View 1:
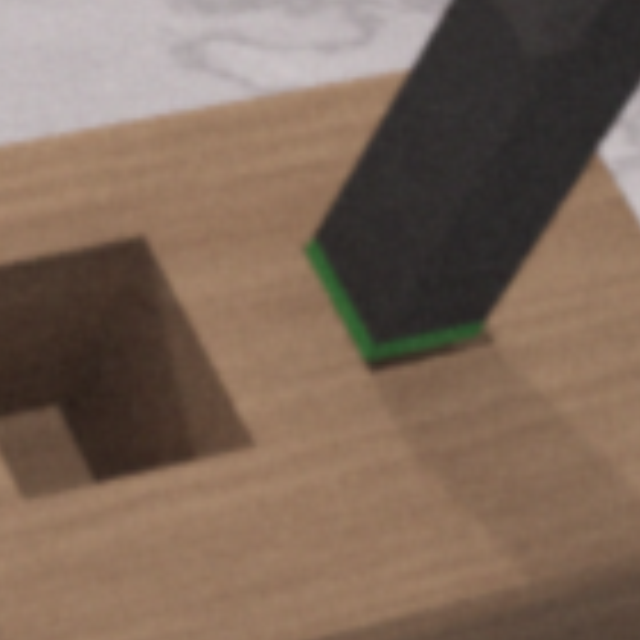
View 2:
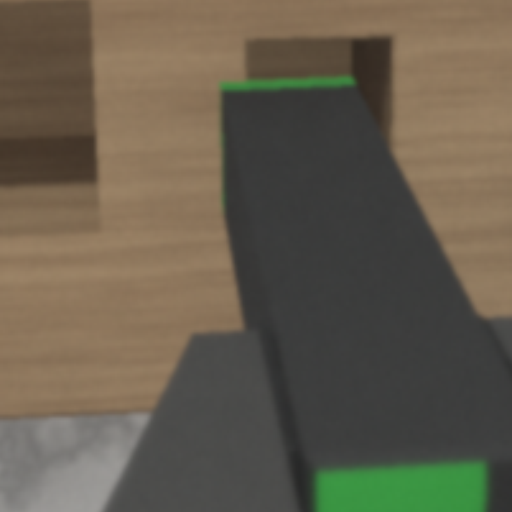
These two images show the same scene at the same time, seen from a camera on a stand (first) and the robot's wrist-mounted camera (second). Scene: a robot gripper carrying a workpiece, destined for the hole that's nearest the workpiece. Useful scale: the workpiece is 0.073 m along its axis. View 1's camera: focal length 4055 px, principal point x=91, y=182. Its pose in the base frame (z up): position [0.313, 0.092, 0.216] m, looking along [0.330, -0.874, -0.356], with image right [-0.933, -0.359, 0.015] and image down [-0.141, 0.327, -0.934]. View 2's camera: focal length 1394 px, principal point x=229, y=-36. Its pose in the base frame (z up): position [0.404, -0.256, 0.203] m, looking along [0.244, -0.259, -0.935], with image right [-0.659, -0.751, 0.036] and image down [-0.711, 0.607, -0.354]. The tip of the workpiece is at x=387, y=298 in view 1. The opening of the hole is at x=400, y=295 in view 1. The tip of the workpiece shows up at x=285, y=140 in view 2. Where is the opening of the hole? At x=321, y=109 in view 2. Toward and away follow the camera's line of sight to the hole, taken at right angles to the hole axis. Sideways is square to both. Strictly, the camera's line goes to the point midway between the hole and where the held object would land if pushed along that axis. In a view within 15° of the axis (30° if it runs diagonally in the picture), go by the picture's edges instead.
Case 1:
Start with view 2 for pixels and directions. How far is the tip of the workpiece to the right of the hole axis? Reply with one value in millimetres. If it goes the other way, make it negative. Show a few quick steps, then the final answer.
Tip at x=285, y=140, hole at x=321, y=109
Gap along the axis ≈ 3.7 mm
Pushed straight in, it lands at x=282, y=128
Its miss has a component of 42.7 px to the left
Scale that way ≈ 8.88 px/mm
Offset = 42.7 / 8.88 = 4.8 mm
Answer: -4.8
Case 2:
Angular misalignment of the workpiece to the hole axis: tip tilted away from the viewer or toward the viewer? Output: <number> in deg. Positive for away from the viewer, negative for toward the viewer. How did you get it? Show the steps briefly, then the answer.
Tip at x=285, y=140
50 mm back along its center line: x=361, y=369
If it were straight, that would be at x=349, y=373
The difference has a component of 0.5 px toward the viewer
At about 12.0 px/mm, that's 0.5 / 12.0 = 0.0 mm
Its rear end leans asin(0.0 / 50) = 0° that way
Answer: 0
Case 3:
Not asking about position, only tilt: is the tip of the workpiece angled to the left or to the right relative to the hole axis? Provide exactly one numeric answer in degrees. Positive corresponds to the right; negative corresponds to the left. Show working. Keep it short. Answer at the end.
Tip at x=285, y=140
50 mm back along its center line: x=361, y=369
If it were straight, that would be at x=349, y=373
The difference has a component of 13.3 px to the right
At about 13.27 px/mm, that's 13.3 / 13.27 = 1.0 mm
Its rear end leans asin(1.0 / 50) = 1° that way, so its tip points to the left
Answer: -1
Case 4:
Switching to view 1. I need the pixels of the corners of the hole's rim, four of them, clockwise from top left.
x=304, y=248, x=429, y=222, x=497, y=341, x=371, y=370
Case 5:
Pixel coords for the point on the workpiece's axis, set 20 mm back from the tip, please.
x=458, y=183
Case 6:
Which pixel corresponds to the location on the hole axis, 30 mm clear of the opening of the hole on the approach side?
x=504, y=124
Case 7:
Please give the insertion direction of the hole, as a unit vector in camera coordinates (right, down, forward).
[-0.29, 0.60, 0.74]
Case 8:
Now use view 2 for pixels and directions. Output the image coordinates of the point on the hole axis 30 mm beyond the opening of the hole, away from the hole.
x=360, y=217
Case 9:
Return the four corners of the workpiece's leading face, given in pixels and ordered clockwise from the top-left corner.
x=225, y=86, x=344, y=81, x=344, y=193, x=228, y=198
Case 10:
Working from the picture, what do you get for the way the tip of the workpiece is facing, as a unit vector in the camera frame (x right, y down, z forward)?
[-0.08, -0.22, 0.97]
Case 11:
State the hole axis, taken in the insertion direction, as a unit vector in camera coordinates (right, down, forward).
[-0.06, -0.23, 0.97]
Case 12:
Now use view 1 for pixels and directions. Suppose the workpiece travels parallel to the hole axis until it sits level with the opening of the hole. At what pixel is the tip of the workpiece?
x=375, y=318
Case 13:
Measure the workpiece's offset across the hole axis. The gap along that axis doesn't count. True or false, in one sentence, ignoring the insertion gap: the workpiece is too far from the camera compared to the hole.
False, it is not too far from the camera.
